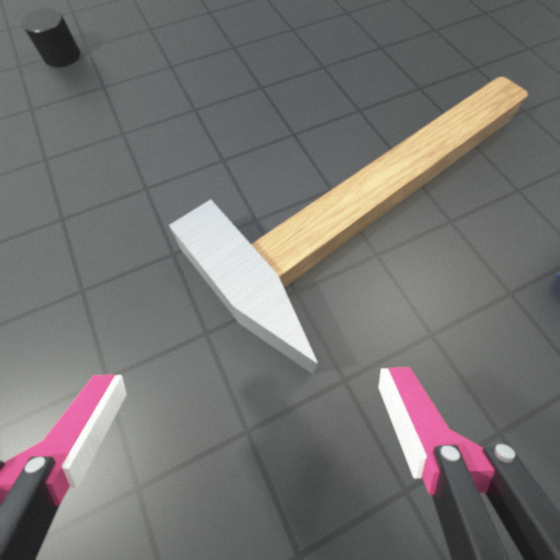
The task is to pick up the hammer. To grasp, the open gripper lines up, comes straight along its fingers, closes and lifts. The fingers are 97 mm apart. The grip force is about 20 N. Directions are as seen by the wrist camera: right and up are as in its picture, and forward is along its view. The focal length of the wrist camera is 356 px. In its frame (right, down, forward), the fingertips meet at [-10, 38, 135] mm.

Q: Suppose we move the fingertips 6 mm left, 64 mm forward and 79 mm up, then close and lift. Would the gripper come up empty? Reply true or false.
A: true

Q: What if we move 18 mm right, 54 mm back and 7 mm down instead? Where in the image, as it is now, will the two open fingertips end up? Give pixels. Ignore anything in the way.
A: [98, 482] and [521, 470]

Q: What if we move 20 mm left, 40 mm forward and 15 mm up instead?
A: [119, 330] and [316, 325]

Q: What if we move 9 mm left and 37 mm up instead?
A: [100, 286] and [355, 280]

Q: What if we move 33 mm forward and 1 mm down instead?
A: [155, 365] and [360, 360]

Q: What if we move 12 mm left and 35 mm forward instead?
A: [132, 362] and [335, 357]

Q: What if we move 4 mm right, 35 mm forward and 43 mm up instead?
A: [164, 272] and [367, 267]

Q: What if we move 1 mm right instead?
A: [128, 384] and [383, 377]
